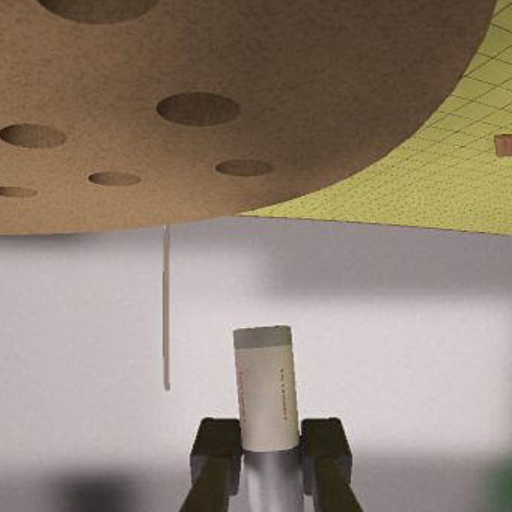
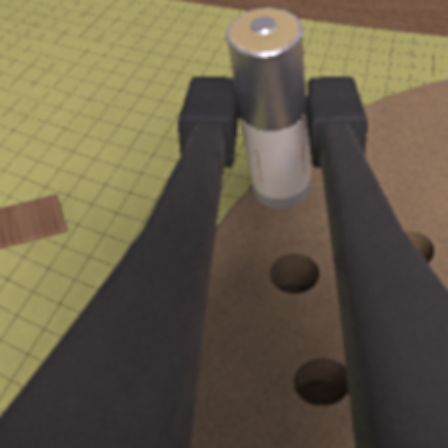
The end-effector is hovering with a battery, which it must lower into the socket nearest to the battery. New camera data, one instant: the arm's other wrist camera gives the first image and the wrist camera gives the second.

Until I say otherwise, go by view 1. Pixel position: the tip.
(261, 327)

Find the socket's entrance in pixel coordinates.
(245, 168)

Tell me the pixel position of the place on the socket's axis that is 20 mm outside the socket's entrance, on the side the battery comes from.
(244, 249)

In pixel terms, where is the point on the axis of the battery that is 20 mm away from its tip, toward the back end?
(268, 408)

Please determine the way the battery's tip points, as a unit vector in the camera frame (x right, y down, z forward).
[-0.08, -0.99, 0.11]

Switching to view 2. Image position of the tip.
(281, 186)

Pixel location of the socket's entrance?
(294, 273)

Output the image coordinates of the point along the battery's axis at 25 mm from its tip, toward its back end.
(274, 119)

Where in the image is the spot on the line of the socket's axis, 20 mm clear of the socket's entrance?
(296, 236)

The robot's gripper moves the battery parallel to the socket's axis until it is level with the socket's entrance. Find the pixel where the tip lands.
(280, 265)

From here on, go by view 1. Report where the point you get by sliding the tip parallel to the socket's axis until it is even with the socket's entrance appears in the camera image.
(262, 171)

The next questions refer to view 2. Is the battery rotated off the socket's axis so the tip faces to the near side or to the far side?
far side

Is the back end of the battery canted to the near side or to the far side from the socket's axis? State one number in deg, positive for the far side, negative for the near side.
-4

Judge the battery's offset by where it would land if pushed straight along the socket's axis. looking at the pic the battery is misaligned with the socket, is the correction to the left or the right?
to the right

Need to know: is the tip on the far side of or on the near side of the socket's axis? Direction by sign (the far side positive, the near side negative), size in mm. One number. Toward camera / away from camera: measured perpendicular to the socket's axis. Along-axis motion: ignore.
+2.7

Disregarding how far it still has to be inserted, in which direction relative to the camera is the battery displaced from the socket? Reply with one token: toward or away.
away

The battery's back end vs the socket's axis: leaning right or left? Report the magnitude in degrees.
left, 4°

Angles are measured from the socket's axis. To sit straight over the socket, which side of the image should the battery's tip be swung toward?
Left

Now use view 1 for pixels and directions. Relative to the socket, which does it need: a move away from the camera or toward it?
toward

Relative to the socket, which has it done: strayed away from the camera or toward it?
away
